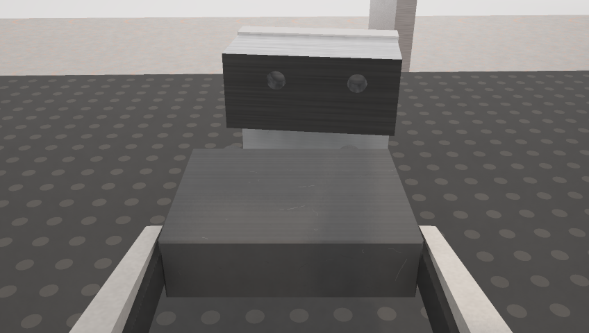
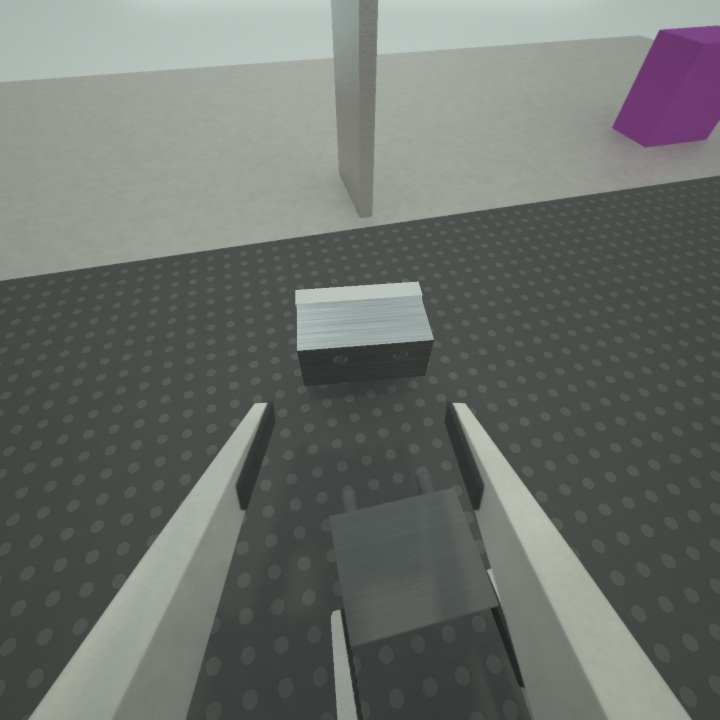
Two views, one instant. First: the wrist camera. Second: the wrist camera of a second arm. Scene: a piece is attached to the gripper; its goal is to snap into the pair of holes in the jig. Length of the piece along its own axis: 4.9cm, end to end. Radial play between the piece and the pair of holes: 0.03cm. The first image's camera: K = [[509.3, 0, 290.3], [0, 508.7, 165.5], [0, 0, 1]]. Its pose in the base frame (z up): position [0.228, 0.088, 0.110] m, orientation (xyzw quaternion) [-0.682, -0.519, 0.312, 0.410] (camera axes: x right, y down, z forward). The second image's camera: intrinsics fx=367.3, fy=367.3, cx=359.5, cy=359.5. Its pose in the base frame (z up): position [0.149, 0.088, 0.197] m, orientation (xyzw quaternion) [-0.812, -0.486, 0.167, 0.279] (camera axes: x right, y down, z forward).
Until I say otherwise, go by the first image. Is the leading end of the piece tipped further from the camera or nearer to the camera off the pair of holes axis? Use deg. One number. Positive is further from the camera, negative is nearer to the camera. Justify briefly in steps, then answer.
Leading end at x=290, y=155
30 mm back along its center line: x=290, y=215
If it were straight, that would be at x=274, y=214
The difference has a component of 2.9 px nearer to the camera
At about 3.68 px/mm, that's 2.9 / 3.68 = 0.8 mm
Its back end leans asin(0.8 / 30) = 2° that way, so its leading end points further from the camera
Answer: 2
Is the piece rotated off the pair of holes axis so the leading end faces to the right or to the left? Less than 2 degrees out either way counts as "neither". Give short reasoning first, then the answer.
Leading end at x=290, y=155
30 mm back along its center line: x=290, y=215
If it were straight, that would be at x=274, y=214
The difference has a component of 15.5 px to the right
At about 4.43 px/mm, that's 15.5 / 4.43 = 3.5 mm
Its back end leans asin(3.5 / 30) = 7° that way, so its leading end points to the left
Answer: left
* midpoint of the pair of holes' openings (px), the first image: x=316, y=81
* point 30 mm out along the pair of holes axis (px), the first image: x=309, y=110
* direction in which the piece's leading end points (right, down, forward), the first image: [0.00, -0.47, 0.88]
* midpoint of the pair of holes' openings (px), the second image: x=370, y=357
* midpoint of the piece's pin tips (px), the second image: x=385, y=483
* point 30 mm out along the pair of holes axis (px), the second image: x=378, y=406
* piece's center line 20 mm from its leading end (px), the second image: x=399, y=534
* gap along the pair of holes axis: 67.2 mm
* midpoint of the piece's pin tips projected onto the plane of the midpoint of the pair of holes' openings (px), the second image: x=366, y=356
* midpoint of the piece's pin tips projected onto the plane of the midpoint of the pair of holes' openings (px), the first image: x=311, y=79
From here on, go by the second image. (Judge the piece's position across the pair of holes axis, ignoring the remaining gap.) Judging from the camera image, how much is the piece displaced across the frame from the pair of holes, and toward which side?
1.8 mm toward the left
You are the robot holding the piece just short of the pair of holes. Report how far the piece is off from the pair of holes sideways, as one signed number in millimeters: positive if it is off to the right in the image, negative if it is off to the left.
-1.8 mm
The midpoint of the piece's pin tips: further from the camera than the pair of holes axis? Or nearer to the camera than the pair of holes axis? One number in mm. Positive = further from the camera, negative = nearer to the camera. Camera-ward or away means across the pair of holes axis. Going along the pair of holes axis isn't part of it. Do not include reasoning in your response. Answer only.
-1.3
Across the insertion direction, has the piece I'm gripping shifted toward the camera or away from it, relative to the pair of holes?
It has shifted toward the camera.
